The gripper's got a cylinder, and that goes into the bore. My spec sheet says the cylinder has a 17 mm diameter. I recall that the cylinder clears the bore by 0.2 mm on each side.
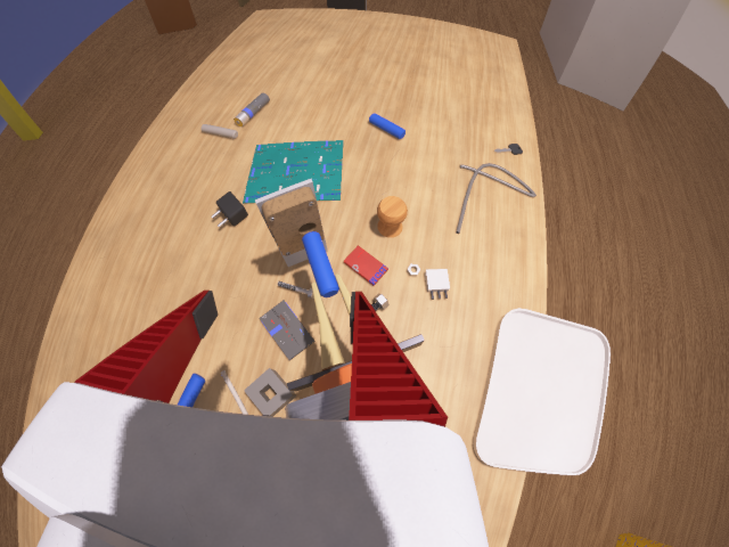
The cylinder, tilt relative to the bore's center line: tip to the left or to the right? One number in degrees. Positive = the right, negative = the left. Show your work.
Tip at (310, 235)
50 mm back along its center line: (326, 283)
If it were straight, that would be at (330, 282)
The difference has a component of 3.3 px to the left
At about 1.17 px/mm, that's 3.3 / 1.17 = 2.8 mm
Its back end leans asin(2.8 / 50) = 3° that way, so its tip points to the right
So: 3
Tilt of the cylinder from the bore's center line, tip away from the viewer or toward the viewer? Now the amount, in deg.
away, 2°
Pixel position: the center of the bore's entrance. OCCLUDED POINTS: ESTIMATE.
(307, 228)
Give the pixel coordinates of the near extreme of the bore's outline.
(305, 223)
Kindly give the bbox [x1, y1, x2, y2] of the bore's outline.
[298, 222, 316, 234]
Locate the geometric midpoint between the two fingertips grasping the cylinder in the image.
(325, 279)
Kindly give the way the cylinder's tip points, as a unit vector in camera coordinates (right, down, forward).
[-0.35, -0.86, 0.38]
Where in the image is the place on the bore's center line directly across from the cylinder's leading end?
(310, 235)
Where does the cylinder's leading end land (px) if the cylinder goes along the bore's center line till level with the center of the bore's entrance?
(307, 228)
